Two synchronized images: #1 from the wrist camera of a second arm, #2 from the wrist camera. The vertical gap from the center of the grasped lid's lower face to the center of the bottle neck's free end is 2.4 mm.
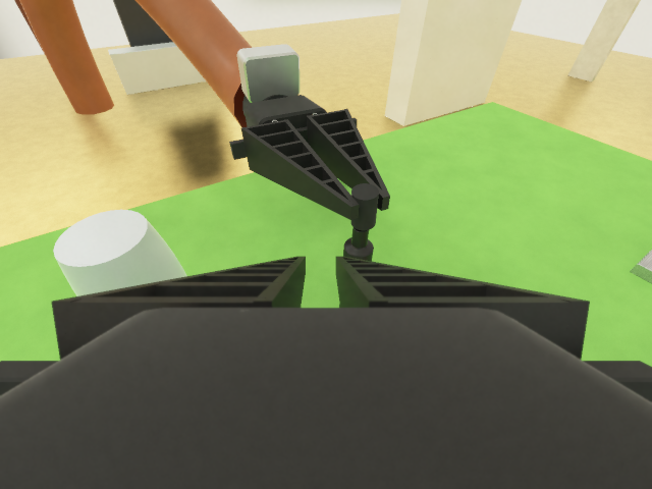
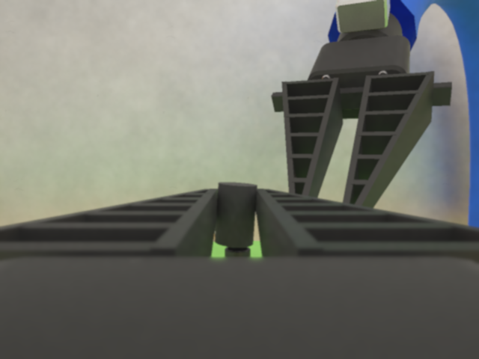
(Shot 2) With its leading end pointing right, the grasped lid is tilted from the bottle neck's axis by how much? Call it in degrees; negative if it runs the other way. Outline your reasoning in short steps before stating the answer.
Leading end at [233, 243]
20 mm back along its center line: [237, 192]
If it were straight, that would be at [233, 192]
The difference has a component of 3.5 px right
At about 2.58 px/mm, that's 3.5 / 2.58 = 1.4 mm
Its rear end leans asin(1.4 / 20) = 4° that way, so its leading end points left
=> -4
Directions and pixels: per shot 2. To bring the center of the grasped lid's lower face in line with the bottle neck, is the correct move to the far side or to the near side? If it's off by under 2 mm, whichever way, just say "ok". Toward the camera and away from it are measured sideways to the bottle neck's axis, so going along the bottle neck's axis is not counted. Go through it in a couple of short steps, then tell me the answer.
Shot 2: leading end at [233, 243], bottle neck at [237, 248]
Shot 1: leading end at [363, 222], bottle neck at [361, 226]
Let g be the gap along the axis, d the offset away from shot 2's camera, and s the offset to the right in shot 2
s ≈ -1.5 mm
In shot 2 it looks 2.2 mm out along the axis: 0.97 g + 0.25 d = 2.2
In shot 1 it looks 2.7 mm out along the axis: 0.76 g - 0.54 d - 0.37 s = 2.7
Solving: g = 2.4 mm, d = -0.6 mm
=> ok
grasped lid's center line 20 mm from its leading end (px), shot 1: [364, 196]
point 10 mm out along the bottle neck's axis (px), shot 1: [362, 213]
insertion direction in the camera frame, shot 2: [0.00, 1.00, 0.10]
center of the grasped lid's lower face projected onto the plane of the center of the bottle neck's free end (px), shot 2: [233, 249]
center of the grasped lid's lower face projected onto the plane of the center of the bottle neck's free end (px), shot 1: [362, 225]
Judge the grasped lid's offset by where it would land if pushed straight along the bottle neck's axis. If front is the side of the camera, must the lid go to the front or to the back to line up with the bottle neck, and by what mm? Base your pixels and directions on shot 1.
To the front, 1.3 mm.
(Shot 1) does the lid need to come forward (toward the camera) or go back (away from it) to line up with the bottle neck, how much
forward, 1.3 mm
